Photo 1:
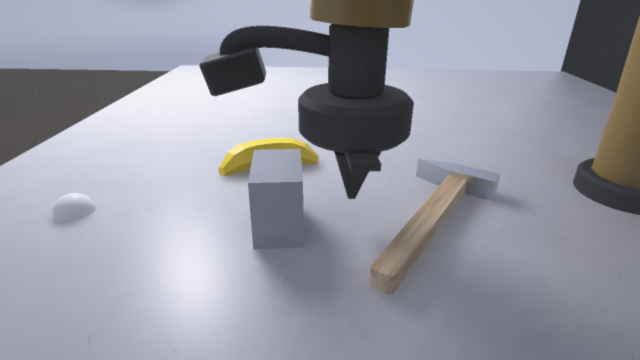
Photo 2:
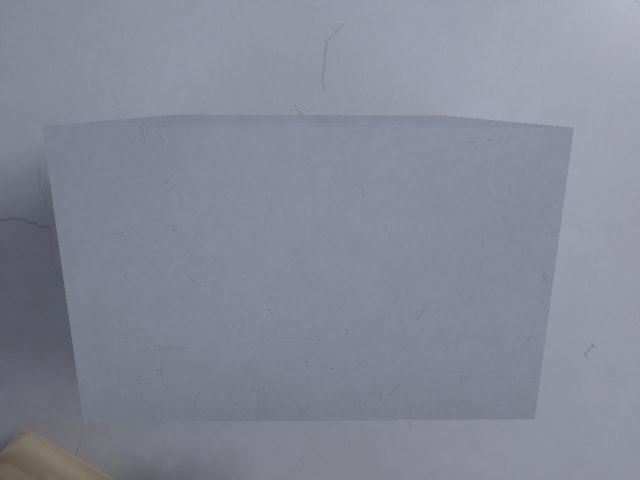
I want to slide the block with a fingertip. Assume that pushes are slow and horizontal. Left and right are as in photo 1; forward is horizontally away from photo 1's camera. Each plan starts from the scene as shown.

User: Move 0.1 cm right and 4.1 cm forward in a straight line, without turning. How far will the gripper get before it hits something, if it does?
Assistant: All the way

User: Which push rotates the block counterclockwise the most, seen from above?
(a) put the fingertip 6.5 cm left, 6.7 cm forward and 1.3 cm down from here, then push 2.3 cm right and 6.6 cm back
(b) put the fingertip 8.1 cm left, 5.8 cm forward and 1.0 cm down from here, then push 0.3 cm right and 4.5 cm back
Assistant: (b)

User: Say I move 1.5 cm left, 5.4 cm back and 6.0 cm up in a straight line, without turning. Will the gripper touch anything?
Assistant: No

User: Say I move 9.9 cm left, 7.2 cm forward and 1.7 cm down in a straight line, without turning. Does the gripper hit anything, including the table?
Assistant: Yes.

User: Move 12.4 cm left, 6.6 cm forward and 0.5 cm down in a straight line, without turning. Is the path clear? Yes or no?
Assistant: No
